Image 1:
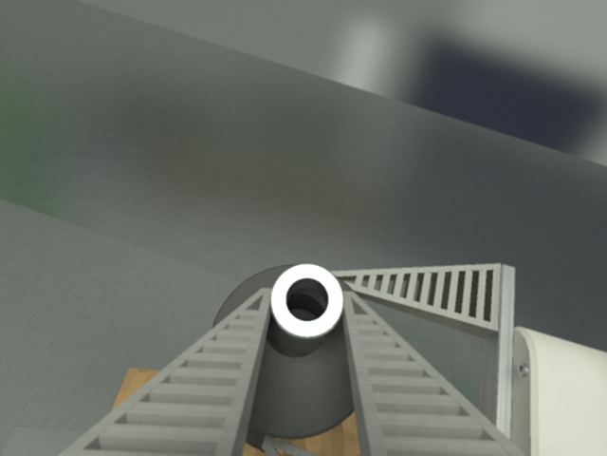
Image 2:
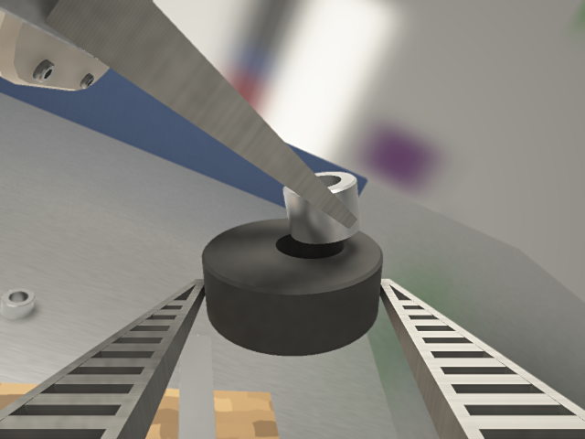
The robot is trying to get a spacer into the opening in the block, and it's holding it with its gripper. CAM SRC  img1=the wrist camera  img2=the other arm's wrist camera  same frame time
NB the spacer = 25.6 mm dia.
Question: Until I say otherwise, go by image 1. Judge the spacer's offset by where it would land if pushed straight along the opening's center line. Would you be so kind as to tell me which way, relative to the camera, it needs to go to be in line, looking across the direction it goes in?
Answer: Toward the camera
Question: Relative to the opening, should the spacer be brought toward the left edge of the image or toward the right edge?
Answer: It should be brought toward the left edge.
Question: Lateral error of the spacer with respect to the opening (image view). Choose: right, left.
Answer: Right
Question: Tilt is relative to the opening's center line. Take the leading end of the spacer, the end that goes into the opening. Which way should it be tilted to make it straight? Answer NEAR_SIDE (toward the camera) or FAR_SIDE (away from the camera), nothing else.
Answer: NEAR_SIDE
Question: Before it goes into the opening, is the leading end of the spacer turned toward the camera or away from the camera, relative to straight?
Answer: away
